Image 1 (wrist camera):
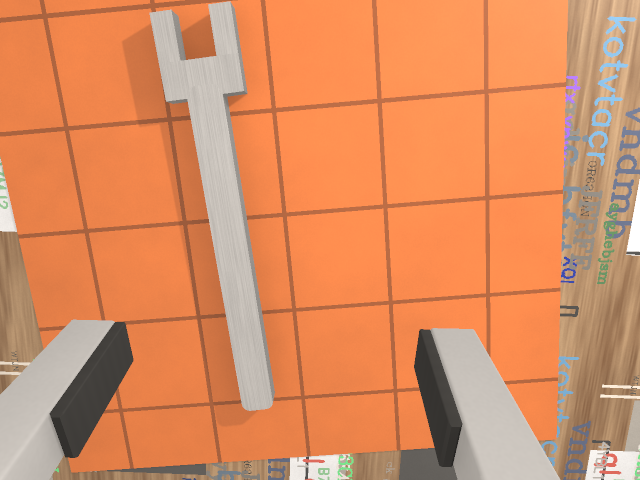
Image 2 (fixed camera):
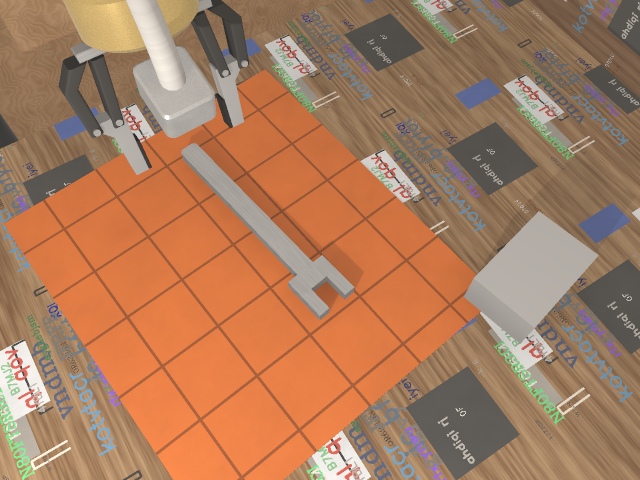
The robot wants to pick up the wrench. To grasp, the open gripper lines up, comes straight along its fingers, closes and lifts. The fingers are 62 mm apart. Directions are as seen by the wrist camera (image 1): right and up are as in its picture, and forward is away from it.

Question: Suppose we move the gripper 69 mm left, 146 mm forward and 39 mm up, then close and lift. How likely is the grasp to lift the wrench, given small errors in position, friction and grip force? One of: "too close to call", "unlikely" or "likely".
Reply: unlikely
